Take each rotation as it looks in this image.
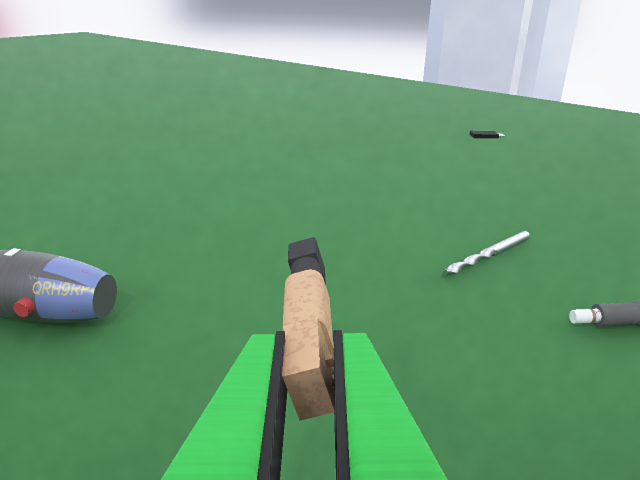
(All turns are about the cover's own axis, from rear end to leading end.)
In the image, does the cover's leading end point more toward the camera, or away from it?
away
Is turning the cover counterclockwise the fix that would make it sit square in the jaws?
no
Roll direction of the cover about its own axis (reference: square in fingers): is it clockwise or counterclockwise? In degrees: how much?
counterclockwise, 15.1 deg
